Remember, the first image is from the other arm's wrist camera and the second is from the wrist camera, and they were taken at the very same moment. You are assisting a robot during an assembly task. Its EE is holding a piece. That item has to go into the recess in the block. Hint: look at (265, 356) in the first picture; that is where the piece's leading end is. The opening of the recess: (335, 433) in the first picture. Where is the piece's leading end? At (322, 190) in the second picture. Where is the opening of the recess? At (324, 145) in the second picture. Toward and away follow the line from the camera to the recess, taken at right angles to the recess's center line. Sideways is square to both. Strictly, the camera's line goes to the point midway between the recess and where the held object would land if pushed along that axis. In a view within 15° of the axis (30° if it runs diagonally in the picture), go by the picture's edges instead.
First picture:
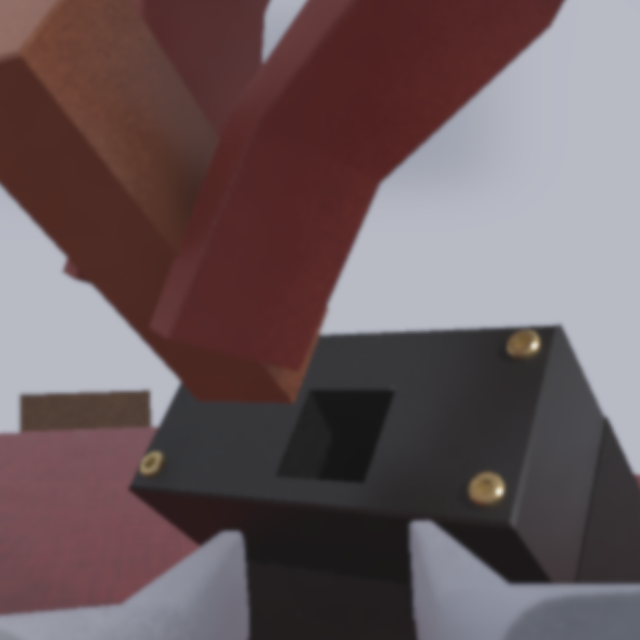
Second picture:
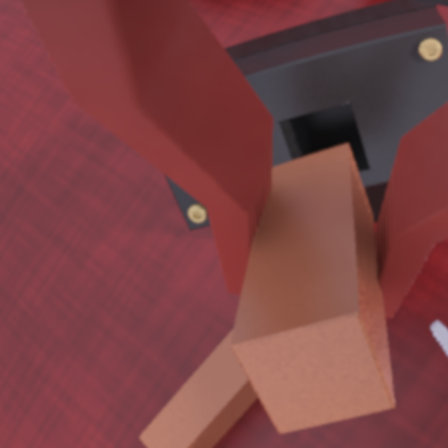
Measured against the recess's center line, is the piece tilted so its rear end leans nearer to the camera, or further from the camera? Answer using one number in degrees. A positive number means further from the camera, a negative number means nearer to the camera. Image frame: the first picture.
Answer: -3
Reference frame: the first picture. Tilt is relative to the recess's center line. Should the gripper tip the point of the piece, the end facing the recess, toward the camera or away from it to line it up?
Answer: Toward the camera
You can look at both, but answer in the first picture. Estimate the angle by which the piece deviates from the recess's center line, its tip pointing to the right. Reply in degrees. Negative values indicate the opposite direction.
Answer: -3
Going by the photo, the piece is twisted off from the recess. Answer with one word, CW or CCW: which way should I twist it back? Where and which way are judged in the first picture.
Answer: CW
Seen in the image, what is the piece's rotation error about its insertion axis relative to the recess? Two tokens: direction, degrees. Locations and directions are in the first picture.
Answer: anticlockwise 2
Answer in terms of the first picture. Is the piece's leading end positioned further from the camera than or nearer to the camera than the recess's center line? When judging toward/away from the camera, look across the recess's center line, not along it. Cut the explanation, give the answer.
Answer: nearer
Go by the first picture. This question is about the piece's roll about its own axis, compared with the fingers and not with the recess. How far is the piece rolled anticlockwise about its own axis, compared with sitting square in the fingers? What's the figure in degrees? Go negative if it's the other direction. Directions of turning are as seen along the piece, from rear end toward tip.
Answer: 27
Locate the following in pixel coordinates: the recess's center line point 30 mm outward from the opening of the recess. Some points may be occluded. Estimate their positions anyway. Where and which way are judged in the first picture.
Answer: (251, 336)
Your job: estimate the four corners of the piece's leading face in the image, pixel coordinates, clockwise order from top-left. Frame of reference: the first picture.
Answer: (239, 316), (327, 313), (293, 402), (202, 400)
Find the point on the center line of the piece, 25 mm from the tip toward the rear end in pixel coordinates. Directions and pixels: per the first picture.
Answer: (186, 255)
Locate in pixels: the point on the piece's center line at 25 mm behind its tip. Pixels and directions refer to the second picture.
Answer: (320, 242)
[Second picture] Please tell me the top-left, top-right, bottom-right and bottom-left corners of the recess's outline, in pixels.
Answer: (278, 121), (350, 102), (370, 169), (301, 185)
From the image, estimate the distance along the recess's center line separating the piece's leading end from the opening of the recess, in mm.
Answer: 26.2
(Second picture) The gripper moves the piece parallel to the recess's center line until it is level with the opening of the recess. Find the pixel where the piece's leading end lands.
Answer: (330, 148)
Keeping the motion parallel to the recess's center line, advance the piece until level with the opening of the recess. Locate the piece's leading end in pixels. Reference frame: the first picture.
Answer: (337, 439)
